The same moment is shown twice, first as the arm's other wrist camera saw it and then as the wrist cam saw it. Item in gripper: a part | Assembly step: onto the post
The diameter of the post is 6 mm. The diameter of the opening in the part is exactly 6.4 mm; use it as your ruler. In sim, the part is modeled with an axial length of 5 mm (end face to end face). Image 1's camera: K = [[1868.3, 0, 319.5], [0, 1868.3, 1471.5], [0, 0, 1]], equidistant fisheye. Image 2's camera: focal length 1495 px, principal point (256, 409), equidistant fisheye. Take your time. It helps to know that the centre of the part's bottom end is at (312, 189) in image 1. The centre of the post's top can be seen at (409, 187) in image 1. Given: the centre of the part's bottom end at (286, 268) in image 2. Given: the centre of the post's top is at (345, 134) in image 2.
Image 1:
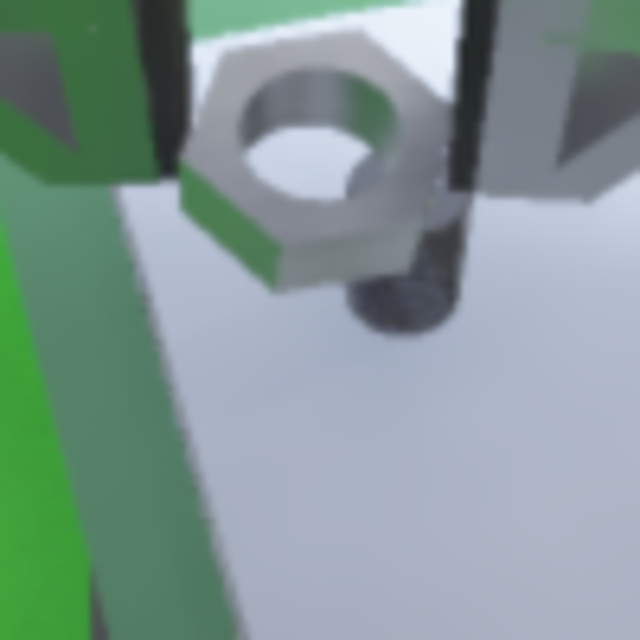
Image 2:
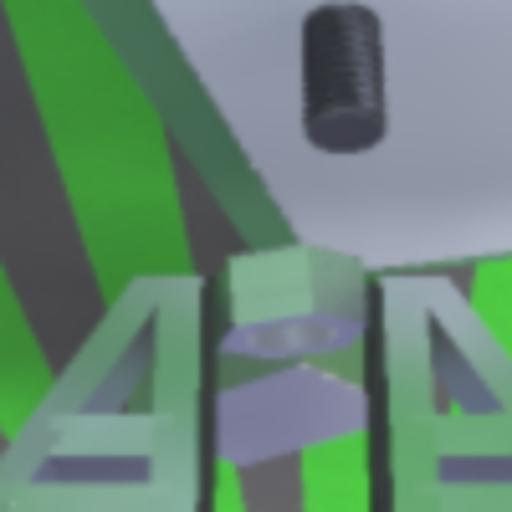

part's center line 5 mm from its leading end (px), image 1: (321, 133)
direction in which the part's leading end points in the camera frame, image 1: [-0.07, -0.19, 0.98]
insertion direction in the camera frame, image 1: [0.00, -0.06, 1.00]
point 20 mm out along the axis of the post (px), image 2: (353, 399)
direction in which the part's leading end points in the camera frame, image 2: [-0.08, -0.97, 0.24]
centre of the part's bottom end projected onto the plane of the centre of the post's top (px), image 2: (285, 175)
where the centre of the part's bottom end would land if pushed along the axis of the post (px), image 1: (313, 283)
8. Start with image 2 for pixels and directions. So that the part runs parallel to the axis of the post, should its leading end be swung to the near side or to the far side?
far side
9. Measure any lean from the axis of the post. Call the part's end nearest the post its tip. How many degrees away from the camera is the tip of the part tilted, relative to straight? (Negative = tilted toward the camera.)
-8°
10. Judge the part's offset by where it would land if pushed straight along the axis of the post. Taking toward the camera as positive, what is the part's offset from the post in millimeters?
-5.7 mm
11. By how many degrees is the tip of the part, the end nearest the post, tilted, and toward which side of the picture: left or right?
4° to the left
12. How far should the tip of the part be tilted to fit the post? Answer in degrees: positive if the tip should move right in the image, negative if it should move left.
+4°
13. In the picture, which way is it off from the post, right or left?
left
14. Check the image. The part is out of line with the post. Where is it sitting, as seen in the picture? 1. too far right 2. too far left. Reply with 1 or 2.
2
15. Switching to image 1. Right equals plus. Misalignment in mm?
-4.2 mm
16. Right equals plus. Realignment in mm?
4.2 mm
